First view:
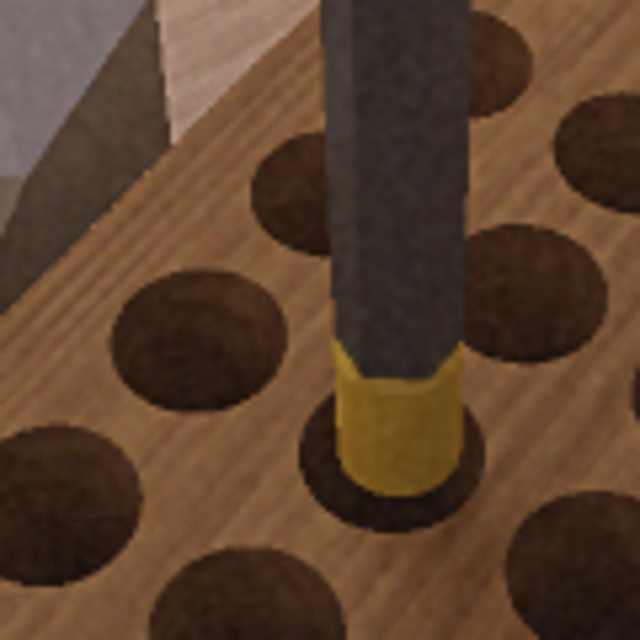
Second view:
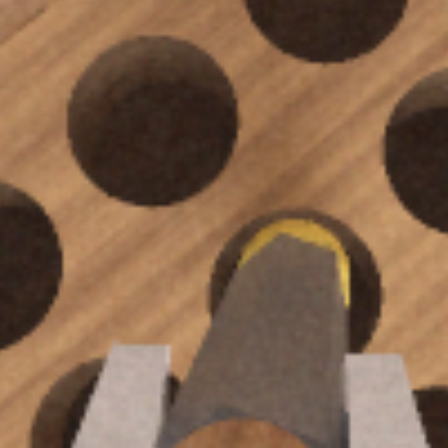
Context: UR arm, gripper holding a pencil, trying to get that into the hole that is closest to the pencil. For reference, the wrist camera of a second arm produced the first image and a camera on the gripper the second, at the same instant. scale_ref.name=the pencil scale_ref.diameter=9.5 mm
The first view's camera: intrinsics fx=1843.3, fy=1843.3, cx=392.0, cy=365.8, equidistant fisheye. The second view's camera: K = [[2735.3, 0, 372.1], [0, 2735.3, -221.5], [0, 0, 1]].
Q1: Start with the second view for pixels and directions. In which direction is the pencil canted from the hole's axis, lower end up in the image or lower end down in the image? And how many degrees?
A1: Up, 8°

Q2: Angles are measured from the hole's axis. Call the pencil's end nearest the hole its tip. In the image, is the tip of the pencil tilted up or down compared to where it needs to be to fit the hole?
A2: up

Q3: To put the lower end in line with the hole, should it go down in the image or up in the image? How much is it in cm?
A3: Down, 0.2 cm
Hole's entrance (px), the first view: [392, 452]
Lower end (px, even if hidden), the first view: [399, 456]
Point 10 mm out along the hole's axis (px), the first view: [393, 381]
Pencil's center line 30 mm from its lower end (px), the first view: [397, 167]
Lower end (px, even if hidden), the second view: [294, 275]
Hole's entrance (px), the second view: [295, 296]
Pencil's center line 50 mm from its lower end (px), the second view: [279, 342]
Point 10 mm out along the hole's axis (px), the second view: [295, 291]
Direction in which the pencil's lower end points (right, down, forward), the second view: [-0.01, 0.09, 1.00]
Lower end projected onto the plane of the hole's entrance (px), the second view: [294, 276]
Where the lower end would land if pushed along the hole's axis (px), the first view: [398, 469]

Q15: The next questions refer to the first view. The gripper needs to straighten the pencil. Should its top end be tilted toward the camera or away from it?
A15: toward

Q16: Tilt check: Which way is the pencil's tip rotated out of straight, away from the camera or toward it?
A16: The tip is rotated 8° toward the camera.

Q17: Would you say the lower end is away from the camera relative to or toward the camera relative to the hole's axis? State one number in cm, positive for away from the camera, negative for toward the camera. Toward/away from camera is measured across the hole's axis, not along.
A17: -0.2

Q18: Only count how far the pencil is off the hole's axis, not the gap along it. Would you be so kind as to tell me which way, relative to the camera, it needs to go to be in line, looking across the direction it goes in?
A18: Away from the camera
